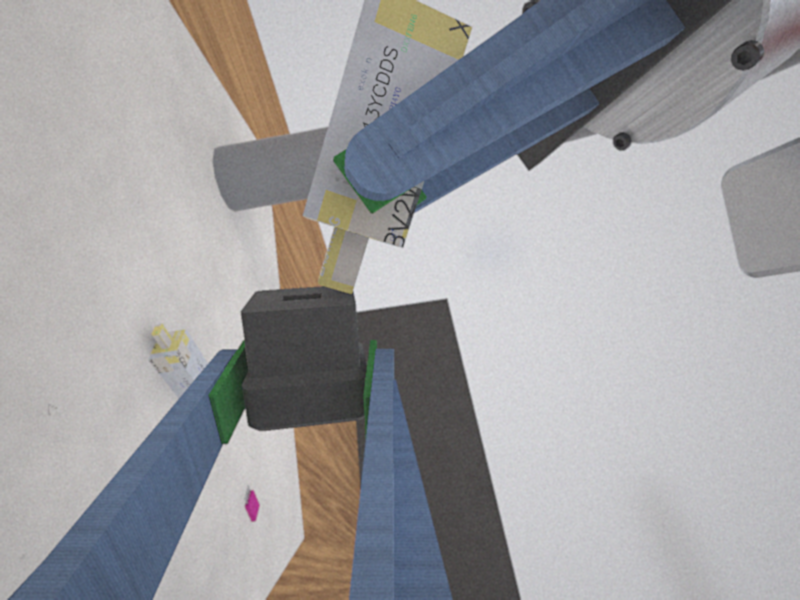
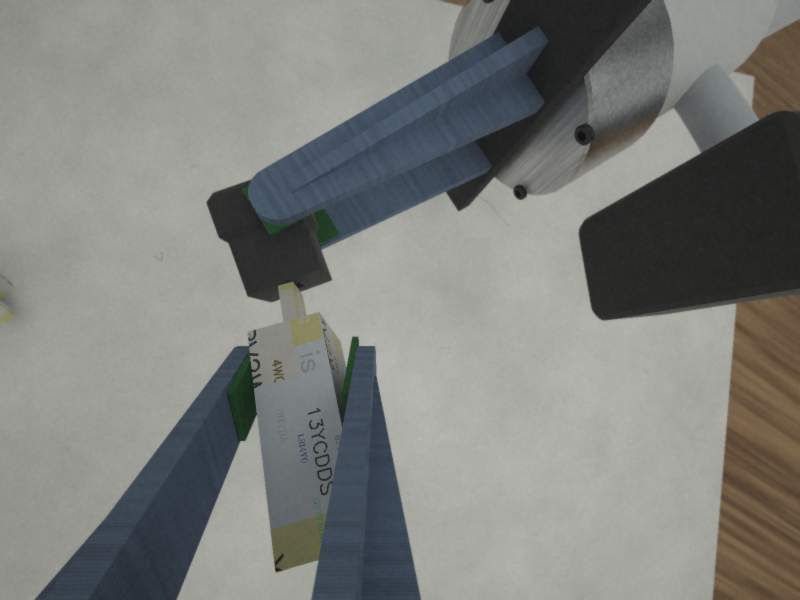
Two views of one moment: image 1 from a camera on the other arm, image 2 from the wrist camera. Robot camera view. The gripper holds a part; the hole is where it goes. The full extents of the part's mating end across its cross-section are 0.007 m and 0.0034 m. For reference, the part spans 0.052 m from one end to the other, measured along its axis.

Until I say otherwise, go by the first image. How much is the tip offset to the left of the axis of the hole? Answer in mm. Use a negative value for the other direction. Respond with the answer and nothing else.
-6.6
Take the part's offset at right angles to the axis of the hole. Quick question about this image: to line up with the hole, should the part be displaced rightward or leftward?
It should be displaced leftward.
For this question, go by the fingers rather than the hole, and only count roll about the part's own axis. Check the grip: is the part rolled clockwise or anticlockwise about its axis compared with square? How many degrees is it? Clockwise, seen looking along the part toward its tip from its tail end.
5.5° anticlockwise
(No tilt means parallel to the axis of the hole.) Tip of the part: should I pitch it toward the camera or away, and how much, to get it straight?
Away, 4.7°
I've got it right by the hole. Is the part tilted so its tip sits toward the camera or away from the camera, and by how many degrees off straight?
Tip toward the camera, 4.7°
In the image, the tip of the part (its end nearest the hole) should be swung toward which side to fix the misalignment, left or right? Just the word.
right
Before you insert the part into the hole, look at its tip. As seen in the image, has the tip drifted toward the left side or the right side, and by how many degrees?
The left side, 20.8 degrees
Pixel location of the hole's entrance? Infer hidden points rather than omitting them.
(302, 297)
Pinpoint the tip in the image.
(334, 288)
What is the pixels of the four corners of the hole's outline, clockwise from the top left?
(283, 295), (321, 293), (320, 298), (281, 300)
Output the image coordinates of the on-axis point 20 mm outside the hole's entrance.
(291, 193)
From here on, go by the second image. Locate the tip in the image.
(290, 289)
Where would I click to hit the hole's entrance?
(294, 287)
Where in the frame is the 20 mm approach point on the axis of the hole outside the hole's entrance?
(322, 365)
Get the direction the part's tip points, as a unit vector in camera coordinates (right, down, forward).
[-0.26, -0.88, 0.41]
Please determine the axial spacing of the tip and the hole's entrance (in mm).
1.4
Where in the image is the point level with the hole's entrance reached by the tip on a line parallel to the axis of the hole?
(288, 284)
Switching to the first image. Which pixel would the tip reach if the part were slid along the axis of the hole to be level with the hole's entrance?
(335, 294)
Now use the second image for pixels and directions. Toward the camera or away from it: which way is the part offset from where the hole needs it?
Toward
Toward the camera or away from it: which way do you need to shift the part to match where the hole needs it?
Away
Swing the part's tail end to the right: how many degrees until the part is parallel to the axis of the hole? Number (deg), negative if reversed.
8.7
